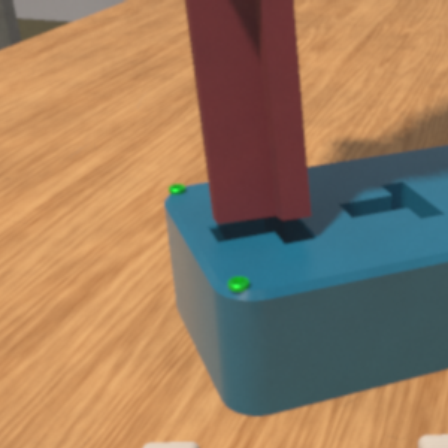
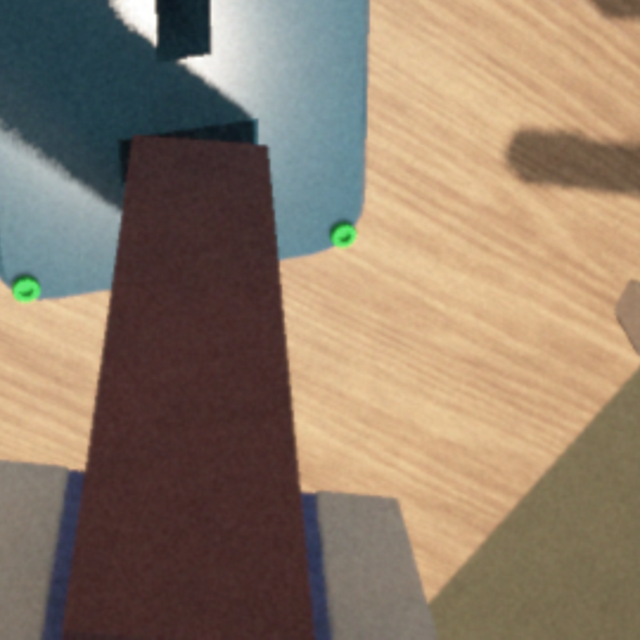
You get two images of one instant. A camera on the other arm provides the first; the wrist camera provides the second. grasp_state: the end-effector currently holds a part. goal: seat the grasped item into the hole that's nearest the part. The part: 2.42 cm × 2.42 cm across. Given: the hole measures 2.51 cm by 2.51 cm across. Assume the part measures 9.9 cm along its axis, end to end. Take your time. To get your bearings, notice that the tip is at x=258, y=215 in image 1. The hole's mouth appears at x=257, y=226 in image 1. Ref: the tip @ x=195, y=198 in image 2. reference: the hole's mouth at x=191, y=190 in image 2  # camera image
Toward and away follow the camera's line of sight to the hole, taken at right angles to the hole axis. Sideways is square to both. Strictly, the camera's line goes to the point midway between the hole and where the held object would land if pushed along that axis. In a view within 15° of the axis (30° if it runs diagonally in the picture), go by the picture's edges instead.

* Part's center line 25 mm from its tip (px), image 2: x=193, y=280
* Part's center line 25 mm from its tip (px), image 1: x=247, y=121
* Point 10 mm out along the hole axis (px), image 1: x=255, y=193
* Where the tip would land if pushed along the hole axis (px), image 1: x=258, y=226
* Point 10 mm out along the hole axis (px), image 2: x=205, y=219

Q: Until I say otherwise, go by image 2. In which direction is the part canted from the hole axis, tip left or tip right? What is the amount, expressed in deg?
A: 14° right

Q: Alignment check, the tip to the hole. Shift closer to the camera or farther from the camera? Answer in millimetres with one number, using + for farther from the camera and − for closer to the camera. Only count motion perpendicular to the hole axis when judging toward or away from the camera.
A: +0.3
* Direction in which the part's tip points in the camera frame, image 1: [0.09, 0.93, 0.36]
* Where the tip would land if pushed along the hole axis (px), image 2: x=191, y=189

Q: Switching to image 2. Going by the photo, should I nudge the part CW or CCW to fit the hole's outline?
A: Nudge it 6° CCW.

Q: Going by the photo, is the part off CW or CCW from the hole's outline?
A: It's off 6° CW.

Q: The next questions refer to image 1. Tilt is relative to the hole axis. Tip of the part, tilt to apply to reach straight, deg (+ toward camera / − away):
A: -15°

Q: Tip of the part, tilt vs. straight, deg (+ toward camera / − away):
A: 15°
